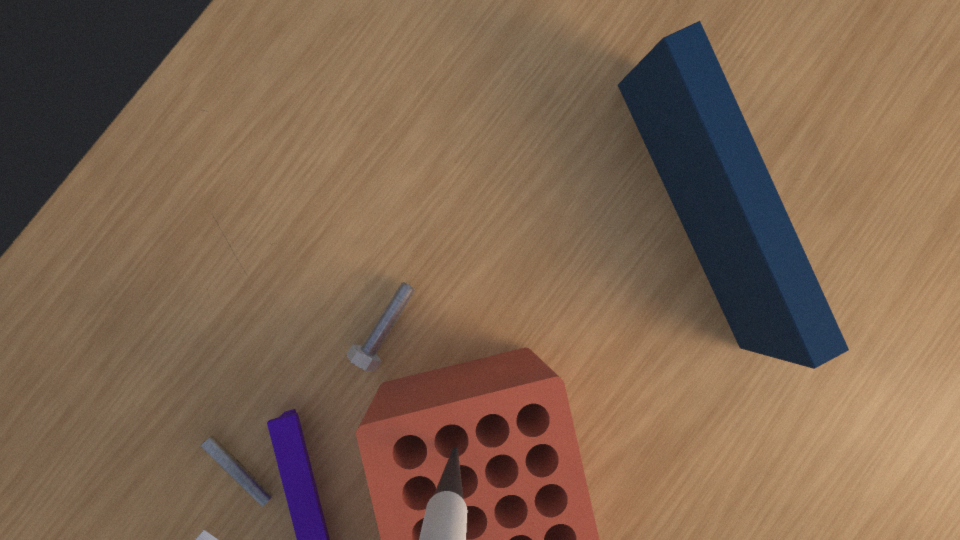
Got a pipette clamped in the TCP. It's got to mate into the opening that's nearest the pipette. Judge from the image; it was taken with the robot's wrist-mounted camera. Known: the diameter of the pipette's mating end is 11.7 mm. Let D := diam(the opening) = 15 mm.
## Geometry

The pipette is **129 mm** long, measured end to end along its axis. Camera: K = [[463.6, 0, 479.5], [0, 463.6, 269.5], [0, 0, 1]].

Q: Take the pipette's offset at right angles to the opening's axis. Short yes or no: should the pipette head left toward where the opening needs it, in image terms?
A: Yes
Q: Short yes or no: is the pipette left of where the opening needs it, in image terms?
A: No
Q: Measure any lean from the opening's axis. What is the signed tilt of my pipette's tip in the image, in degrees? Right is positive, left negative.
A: 5°
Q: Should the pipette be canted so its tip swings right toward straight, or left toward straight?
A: Left
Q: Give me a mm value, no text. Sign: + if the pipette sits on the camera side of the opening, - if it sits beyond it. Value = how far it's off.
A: -3.6
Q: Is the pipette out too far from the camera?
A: Yes
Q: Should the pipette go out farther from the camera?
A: No
